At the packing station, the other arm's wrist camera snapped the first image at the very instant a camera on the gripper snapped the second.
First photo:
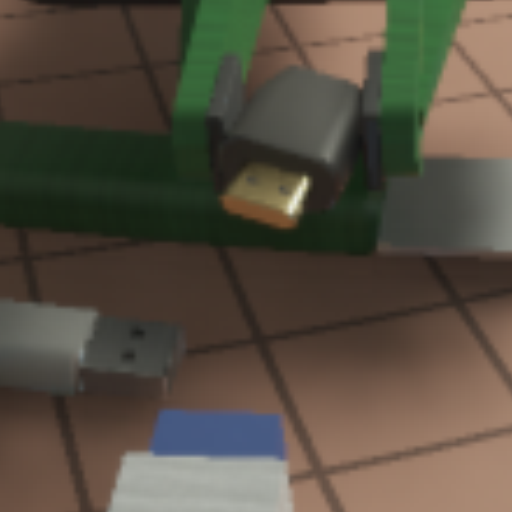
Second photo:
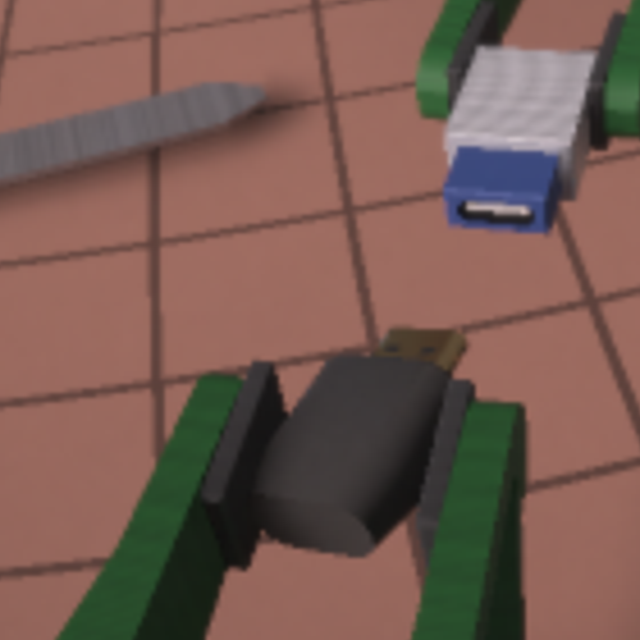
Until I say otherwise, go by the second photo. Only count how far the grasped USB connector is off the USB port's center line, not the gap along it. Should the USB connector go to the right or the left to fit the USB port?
It should go to the right.
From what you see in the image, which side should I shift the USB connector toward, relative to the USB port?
The right
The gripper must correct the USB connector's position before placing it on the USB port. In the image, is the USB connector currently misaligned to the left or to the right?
To the left
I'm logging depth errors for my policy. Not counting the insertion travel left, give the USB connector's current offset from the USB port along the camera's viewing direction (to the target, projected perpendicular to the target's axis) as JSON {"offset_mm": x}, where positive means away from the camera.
{"offset_mm": -7}
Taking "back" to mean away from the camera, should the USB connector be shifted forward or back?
back
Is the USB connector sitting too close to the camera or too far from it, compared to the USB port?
Too close
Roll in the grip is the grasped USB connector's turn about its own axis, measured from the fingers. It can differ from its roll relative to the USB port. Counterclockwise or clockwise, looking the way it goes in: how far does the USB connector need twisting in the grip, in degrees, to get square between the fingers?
clockwise, 12.9 degrees
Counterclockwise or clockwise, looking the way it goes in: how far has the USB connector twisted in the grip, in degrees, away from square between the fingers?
counterclockwise, 12.9 degrees
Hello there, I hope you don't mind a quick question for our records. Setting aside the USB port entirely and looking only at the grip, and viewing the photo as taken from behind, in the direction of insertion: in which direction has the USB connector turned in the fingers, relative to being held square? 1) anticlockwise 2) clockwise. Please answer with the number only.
1
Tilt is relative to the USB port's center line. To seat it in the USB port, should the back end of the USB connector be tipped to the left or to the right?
right
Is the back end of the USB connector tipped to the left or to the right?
left
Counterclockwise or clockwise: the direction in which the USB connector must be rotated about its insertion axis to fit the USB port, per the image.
clockwise
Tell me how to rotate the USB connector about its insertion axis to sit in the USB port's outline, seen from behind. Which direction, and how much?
Clockwise, 13.1 degrees
